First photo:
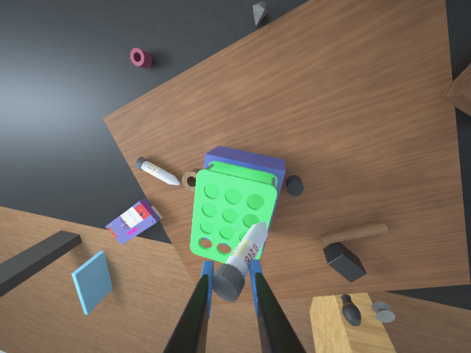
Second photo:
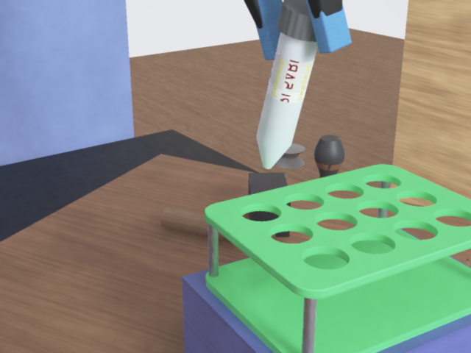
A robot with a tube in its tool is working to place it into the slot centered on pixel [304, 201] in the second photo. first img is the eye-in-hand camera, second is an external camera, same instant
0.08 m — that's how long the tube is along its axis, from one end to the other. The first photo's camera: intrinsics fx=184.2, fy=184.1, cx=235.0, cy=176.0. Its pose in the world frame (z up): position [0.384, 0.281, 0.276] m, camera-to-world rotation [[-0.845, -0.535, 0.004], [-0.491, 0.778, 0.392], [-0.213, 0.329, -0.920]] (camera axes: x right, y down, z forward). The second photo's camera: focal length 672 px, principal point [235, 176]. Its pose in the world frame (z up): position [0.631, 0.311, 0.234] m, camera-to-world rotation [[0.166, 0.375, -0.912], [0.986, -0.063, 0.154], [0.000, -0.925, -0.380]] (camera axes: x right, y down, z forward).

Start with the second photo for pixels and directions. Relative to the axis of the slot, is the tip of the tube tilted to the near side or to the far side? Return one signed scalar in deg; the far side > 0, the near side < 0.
10
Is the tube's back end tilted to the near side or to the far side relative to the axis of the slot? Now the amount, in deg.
10° to the near side
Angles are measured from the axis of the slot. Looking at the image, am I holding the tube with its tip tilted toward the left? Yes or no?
Yes
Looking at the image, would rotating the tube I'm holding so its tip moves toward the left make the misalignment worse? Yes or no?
Yes
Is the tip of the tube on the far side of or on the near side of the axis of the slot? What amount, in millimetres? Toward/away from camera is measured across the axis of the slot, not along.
3.6 mm to the far side
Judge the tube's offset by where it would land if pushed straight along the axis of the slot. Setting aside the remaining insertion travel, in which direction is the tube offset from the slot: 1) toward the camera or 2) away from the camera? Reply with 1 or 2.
2
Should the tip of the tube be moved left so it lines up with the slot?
No
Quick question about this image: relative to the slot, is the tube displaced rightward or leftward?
It's displaced leftward.
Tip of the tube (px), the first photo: [264, 223]
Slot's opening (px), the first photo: [251, 221]
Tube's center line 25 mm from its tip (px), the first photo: [255, 237]
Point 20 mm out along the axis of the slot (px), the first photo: [248, 232]
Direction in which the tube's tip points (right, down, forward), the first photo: [0.46, -0.32, 0.83]
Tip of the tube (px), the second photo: [267, 166]
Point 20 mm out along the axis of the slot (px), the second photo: [305, 163]
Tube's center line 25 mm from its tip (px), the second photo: [278, 121]
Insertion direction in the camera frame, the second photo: [0.00, 0.92, 0.38]
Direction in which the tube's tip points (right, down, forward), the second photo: [-0.18, 0.82, 0.54]
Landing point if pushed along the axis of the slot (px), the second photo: [266, 197]
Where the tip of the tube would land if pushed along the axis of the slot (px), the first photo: [265, 214]
